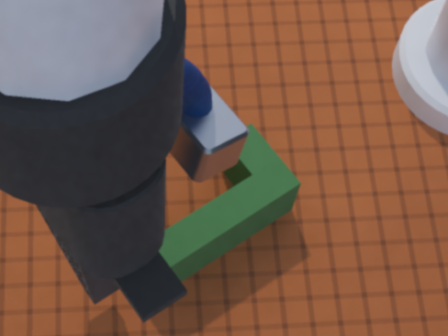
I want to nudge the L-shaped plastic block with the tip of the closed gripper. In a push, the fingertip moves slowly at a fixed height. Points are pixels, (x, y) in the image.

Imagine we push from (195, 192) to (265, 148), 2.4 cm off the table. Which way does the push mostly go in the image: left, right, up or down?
right

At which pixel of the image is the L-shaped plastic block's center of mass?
(226, 212)

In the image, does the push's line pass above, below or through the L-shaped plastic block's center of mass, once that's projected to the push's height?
Above it

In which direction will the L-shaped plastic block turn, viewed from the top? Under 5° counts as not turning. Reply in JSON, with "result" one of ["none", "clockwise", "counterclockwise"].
{"result": "clockwise"}
